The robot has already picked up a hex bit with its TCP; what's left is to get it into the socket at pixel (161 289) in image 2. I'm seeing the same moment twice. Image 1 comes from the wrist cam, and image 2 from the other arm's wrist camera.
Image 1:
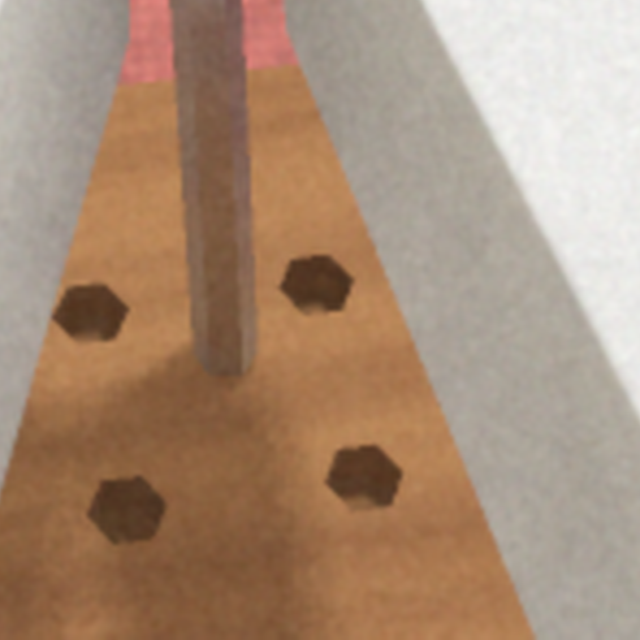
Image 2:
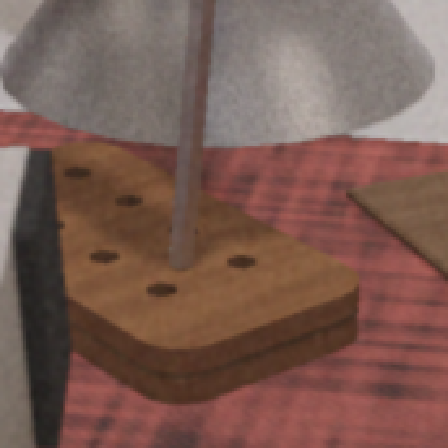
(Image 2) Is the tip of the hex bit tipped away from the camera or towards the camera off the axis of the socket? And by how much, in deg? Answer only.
0.7° towards
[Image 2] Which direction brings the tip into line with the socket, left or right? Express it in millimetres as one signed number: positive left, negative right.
2.8
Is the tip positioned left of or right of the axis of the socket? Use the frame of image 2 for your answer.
right
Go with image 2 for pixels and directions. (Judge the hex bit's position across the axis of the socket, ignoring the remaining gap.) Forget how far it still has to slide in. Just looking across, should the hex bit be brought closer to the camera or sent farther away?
closer
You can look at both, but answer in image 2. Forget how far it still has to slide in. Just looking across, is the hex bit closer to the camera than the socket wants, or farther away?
farther away
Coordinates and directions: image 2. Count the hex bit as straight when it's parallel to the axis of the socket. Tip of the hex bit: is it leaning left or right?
Left.
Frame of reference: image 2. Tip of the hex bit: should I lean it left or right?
Right.
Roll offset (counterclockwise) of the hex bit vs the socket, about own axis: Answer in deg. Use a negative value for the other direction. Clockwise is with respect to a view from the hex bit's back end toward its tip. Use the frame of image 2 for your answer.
-8.1
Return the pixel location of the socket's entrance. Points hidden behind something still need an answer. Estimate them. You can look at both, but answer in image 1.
[316, 284]
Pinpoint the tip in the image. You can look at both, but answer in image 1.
[225, 354]
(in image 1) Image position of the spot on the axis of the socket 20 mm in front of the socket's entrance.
[340, 93]
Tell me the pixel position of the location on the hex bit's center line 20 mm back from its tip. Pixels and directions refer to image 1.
[214, 156]
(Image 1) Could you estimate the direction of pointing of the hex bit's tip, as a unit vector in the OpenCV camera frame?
[0.05, 0.74, 0.68]
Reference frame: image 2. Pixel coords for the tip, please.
[180, 264]
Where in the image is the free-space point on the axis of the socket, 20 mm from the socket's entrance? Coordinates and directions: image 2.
[159, 160]
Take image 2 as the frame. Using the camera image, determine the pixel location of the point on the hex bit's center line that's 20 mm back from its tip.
[191, 136]
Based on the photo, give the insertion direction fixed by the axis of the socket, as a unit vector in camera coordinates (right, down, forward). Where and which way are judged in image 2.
[0.00, 0.92, 0.40]
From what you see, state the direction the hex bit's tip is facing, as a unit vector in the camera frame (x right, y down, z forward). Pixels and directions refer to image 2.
[-0.09, 0.92, 0.38]
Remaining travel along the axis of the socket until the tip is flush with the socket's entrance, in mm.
0.3 mm
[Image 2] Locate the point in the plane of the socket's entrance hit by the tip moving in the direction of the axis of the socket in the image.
[180, 266]
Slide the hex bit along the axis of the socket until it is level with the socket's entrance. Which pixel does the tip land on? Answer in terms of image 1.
[225, 356]
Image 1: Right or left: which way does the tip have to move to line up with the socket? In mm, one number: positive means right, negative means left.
5.2
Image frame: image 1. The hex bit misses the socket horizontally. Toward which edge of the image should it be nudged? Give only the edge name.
right
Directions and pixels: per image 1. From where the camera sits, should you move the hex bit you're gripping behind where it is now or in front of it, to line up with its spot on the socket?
Behind
